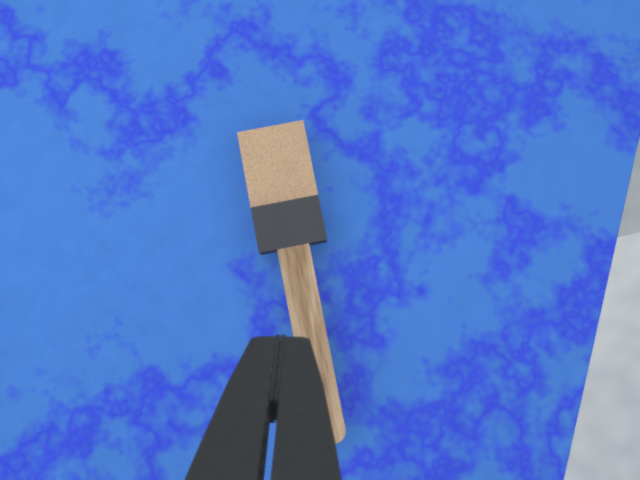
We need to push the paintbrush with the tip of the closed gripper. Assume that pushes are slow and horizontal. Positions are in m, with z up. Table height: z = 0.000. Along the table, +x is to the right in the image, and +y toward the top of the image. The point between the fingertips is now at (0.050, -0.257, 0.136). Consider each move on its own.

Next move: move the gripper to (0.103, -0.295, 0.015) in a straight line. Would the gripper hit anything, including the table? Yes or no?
No

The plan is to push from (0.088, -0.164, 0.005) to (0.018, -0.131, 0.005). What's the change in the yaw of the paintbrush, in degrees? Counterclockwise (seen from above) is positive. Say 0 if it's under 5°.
19

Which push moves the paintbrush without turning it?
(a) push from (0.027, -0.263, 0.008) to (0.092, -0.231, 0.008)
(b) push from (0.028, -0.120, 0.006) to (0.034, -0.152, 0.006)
(b)

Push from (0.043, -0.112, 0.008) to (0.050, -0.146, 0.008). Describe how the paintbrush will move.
It slides along with almost no turn.

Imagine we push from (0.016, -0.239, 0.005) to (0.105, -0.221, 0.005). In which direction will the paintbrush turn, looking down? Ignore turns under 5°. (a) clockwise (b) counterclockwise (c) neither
b

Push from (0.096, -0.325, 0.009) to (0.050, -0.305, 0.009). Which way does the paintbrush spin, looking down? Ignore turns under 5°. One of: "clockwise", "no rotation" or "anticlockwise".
clockwise

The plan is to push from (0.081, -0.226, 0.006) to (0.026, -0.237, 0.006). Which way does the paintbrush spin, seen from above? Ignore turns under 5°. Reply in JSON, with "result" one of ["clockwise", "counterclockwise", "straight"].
{"result": "clockwise"}

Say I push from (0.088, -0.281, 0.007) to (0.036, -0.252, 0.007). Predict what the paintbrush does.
It slides, and turns clockwise by about 25° (seen from above).

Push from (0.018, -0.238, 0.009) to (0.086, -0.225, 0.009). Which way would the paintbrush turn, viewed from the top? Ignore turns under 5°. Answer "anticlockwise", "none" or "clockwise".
anticlockwise

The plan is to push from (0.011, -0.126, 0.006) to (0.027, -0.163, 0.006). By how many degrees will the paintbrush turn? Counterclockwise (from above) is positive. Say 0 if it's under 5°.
0
